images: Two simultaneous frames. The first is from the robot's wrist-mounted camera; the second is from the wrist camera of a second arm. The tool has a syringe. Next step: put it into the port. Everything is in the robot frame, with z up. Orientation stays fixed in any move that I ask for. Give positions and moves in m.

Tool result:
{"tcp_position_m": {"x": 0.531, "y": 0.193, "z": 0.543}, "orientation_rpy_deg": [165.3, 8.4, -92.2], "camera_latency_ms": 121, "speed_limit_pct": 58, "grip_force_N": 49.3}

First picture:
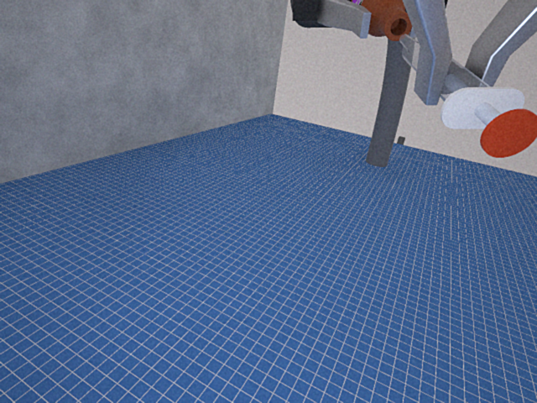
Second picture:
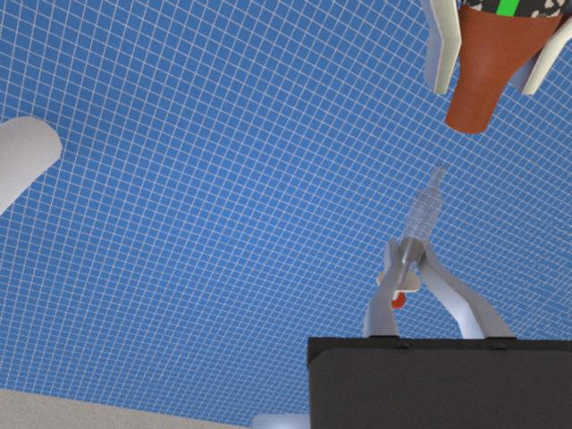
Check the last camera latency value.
121 ms
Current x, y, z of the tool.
{"x": 0.531, "y": 0.193, "z": 0.543}
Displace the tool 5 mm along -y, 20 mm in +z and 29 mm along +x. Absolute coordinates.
{"x": 0.560, "y": 0.188, "z": 0.563}
